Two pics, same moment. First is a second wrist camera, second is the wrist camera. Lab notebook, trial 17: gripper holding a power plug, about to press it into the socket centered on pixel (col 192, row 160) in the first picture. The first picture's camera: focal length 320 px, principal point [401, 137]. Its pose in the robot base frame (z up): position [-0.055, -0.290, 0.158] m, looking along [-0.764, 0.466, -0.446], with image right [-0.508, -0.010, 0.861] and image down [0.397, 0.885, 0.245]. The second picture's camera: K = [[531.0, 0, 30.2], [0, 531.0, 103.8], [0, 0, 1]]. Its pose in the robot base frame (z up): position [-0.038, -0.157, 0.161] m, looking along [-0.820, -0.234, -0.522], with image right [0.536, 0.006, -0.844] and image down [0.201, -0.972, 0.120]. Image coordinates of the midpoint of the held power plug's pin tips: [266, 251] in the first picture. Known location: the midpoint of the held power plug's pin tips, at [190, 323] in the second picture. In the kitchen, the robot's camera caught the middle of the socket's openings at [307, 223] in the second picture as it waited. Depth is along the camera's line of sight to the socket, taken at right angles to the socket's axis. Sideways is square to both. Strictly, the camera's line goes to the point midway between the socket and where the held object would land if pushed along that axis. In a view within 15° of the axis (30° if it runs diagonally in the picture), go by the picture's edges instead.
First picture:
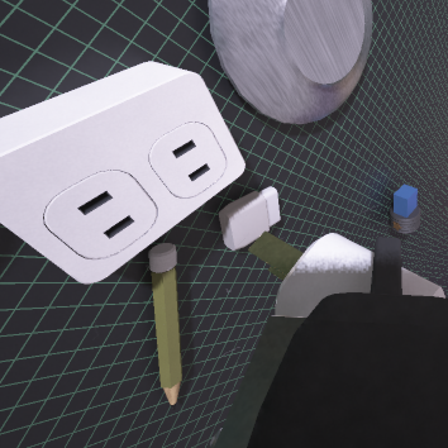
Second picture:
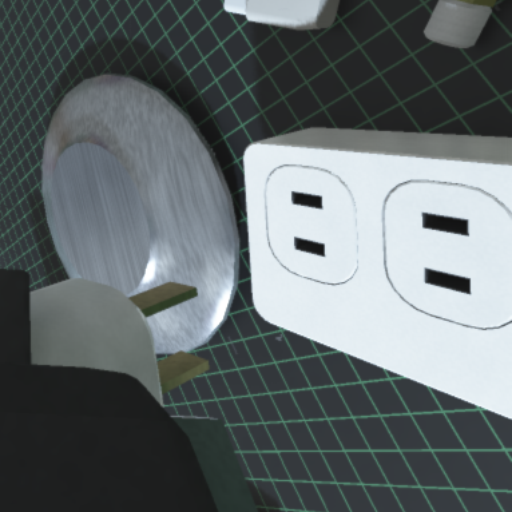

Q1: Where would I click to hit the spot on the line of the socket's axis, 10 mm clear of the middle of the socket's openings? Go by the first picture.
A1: [206, 168]

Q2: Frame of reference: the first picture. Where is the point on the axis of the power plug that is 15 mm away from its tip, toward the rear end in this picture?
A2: [304, 275]

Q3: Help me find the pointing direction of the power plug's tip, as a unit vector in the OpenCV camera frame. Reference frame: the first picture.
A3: [-0.86, -0.27, 0.43]

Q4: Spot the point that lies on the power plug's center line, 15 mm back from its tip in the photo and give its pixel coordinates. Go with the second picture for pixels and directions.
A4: [128, 351]

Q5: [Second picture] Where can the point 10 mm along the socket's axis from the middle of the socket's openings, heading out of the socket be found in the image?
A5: [285, 232]

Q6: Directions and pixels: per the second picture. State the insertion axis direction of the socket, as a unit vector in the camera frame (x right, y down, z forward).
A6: [0.84, -0.12, 0.52]

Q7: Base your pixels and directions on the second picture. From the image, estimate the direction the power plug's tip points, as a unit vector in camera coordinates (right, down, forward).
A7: [0.84, -0.10, 0.53]

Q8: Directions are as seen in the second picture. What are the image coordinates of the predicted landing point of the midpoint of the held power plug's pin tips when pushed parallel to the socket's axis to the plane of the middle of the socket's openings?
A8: [367, 236]

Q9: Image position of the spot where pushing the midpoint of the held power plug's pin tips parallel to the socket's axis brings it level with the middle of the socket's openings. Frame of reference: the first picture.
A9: [154, 184]

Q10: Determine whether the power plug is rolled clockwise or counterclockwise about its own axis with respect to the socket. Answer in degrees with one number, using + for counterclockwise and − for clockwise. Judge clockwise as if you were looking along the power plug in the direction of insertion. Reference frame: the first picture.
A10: 7.6

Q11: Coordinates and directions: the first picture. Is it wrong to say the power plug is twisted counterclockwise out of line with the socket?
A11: No

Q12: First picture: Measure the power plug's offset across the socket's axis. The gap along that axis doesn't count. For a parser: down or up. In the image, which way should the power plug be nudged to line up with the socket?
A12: up

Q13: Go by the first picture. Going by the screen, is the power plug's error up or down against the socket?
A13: The error is down on the screen.

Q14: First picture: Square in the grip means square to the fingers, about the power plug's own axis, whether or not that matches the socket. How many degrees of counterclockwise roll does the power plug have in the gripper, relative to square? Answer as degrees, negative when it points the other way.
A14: 26.8

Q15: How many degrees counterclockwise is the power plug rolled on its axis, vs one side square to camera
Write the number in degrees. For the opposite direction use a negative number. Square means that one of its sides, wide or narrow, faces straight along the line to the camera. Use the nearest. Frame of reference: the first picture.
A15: -8.5

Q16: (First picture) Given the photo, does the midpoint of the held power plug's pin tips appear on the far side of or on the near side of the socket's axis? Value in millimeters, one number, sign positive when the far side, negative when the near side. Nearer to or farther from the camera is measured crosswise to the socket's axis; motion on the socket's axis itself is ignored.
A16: -5.7

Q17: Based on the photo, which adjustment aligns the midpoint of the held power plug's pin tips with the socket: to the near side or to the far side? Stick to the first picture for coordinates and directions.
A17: far side

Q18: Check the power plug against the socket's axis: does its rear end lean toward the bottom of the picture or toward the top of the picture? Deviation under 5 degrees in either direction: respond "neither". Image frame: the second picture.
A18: neither

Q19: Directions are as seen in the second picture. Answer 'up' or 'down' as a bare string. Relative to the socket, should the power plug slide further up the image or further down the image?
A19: up

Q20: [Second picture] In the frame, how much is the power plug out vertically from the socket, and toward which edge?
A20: 8.5 mm, toward the bottom edge
